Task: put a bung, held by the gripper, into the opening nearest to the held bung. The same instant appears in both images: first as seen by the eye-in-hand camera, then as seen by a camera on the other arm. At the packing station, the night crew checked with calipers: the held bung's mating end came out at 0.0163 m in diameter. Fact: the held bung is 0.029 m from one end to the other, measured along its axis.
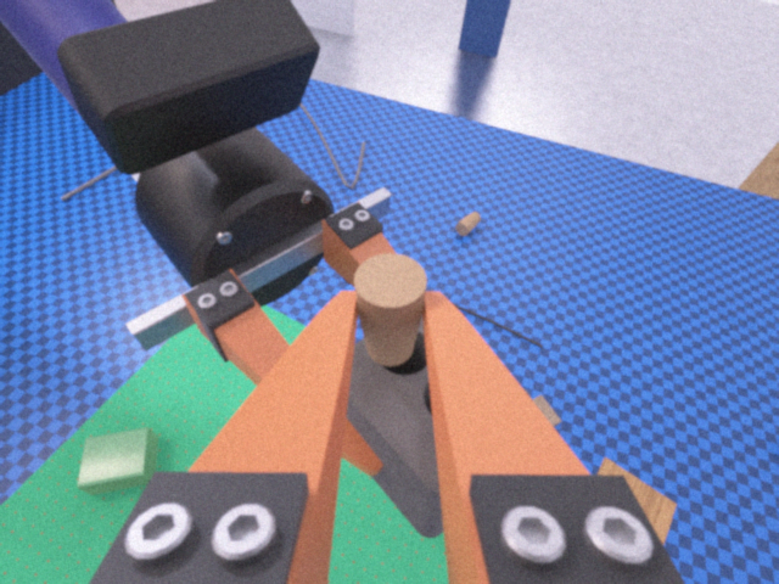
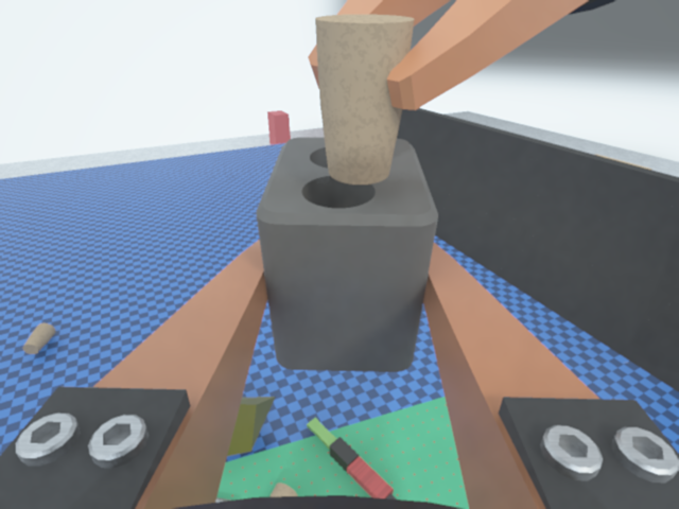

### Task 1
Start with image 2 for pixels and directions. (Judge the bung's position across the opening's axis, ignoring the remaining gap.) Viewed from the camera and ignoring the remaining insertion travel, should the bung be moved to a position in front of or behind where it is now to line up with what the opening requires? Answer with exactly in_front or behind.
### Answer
behind

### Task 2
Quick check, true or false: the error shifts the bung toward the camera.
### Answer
True

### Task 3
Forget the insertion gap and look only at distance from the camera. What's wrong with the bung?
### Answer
Too close to the camera.

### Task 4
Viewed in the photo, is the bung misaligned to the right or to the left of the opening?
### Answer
Right

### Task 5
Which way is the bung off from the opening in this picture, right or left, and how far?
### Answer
Right, 4.4 mm

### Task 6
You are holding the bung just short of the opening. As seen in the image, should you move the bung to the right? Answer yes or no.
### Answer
No
